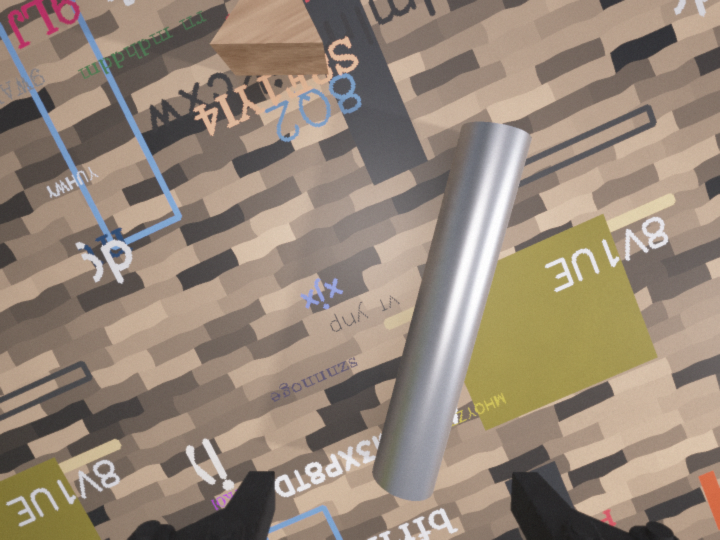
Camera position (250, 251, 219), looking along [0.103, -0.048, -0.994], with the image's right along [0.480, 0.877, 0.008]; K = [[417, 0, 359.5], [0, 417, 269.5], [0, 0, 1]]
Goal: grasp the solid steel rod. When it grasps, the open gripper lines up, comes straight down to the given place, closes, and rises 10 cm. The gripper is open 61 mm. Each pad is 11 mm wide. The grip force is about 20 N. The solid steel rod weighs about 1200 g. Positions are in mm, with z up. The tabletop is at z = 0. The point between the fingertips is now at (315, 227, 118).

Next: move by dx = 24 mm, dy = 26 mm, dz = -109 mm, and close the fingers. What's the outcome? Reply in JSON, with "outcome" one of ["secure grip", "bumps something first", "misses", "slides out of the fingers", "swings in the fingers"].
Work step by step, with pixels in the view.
Open fingertips: (382, 371) and (499, 372)
Their height above the table: 10 mm
Way in: clear.
The fingers overlap it by 23 mm from their tips.
Width at the pads: 34 mm
Once gripped, the pads press on it about 10° from head-on.
Weight: about 1200 g
Center of mass: (447, 314), 33 mm horizontally from the middle of where it's gripped
That's more twist than the pads can resist.
Answer: {"outcome": "swings in the fingers"}
